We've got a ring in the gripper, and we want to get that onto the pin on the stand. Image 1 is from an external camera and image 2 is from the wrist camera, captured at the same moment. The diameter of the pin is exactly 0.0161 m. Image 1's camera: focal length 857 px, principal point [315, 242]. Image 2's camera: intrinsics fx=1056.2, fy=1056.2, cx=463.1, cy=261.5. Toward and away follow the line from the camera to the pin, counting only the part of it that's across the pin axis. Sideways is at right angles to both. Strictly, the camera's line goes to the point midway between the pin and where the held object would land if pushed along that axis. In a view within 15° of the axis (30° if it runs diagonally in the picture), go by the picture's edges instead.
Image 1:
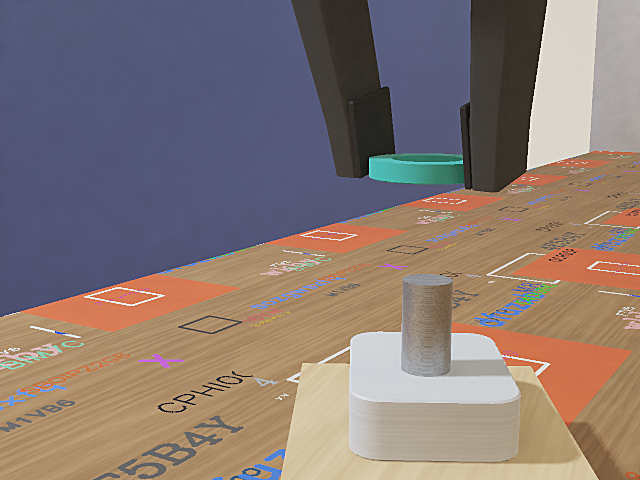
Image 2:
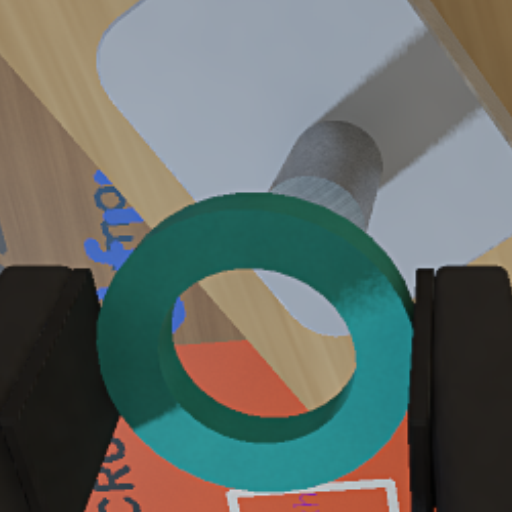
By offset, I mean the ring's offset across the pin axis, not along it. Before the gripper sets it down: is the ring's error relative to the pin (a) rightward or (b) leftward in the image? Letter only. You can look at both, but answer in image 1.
b
